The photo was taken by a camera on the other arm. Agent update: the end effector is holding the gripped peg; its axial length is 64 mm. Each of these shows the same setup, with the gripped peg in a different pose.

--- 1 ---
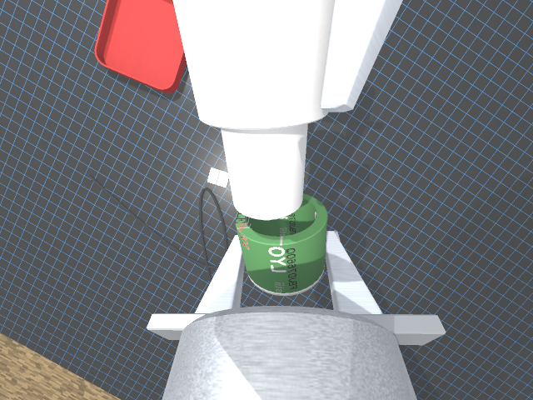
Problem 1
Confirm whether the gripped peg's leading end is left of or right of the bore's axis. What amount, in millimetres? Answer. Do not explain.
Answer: left, 4.9 mm
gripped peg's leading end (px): (268, 201)
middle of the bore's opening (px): (280, 212)
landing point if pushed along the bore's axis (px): (270, 220)
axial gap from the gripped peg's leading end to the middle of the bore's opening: 9.9 mm

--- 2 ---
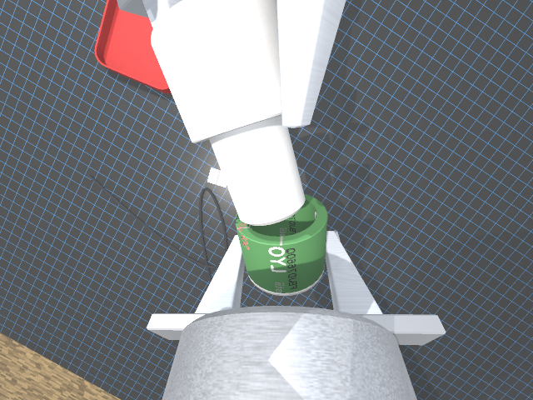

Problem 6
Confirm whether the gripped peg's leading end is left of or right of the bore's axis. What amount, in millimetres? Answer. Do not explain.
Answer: left, 3.2 mm
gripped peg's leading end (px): (272, 210)
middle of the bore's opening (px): (280, 212)
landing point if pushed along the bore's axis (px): (274, 221)
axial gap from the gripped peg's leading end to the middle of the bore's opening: 6.0 mm

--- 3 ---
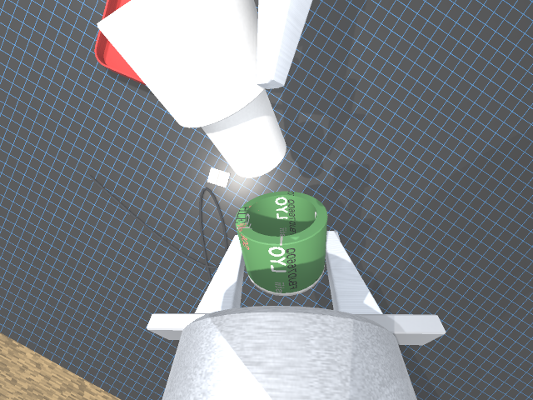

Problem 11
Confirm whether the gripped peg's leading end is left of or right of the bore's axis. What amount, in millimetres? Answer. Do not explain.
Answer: left, 6.8 mm
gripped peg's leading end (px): (259, 157)
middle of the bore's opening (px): (280, 212)
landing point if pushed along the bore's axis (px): (264, 194)
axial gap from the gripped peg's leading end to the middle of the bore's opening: 21.0 mm

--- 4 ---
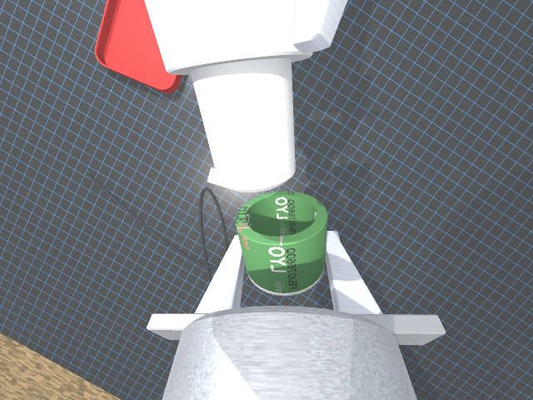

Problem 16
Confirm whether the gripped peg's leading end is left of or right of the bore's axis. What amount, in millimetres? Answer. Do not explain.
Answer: left, 7.8 mm
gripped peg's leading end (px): (257, 176)
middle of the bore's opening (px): (280, 212)
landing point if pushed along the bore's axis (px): (264, 224)
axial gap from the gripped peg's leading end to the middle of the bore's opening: 22.8 mm

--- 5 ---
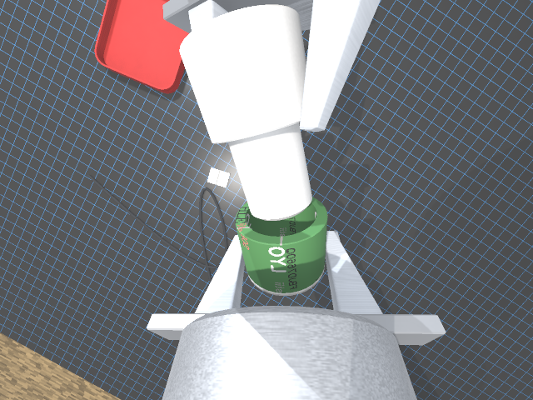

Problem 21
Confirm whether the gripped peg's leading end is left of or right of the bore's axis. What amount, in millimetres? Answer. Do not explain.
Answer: right, 0.8 mm
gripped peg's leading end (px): (281, 206)
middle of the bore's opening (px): (280, 212)
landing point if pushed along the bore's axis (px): (282, 212)
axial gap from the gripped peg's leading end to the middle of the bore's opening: 3.1 mm

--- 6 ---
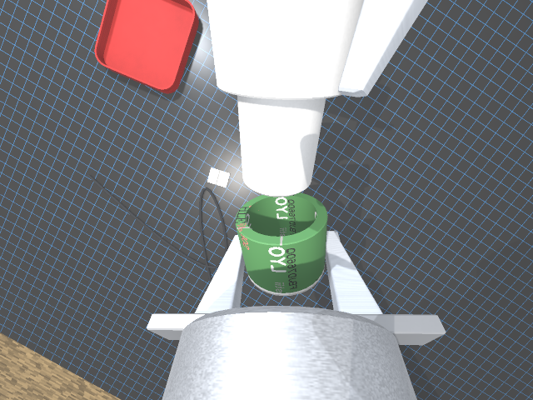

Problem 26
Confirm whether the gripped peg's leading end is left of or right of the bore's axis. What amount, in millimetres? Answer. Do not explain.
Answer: left, 0.2 mm
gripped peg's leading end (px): (276, 180)
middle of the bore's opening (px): (280, 212)
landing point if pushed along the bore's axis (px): (279, 212)
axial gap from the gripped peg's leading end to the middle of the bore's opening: 16.8 mm
